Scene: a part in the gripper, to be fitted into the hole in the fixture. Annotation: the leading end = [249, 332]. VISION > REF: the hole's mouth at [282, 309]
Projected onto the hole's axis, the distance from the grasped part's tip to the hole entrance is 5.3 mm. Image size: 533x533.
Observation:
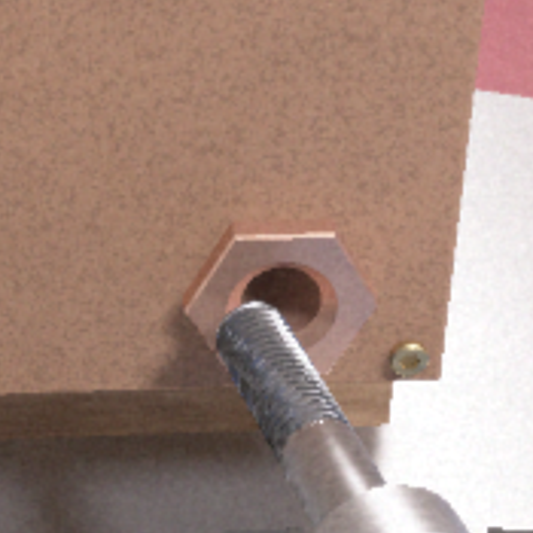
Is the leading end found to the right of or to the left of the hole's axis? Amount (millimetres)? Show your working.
Leading end at [249, 332], hole at [282, 309]
Gap along the axis ≈ 5.3 mm
Pushed straight in, it lands at [246, 310]
Its miss has a component of 35.7 px left
Scale that way ≈ 7.32 px/mm
Offset = 35.7 / 7.32 = 4.9 mm
Final answer: 4.9 mm left
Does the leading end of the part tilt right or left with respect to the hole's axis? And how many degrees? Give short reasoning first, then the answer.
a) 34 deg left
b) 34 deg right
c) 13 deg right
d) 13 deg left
Leading end at [249, 332]
30 mm back along its center line: [324, 461]
If it were straight, that would be at [270, 476]
The difference has a component of 55.8 px right
At about 8.51 px/mm, that's 55.8 / 8.51 = 6.6 mm
Its tail end leans asin(6.6 / 30) = 13° that way, so its leading end points left
Final answer: d
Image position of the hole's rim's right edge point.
[323, 302]
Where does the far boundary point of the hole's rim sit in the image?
[287, 342]
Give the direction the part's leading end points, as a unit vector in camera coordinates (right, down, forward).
[-0.27, -0.54, 0.80]
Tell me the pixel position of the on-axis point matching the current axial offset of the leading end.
[286, 331]
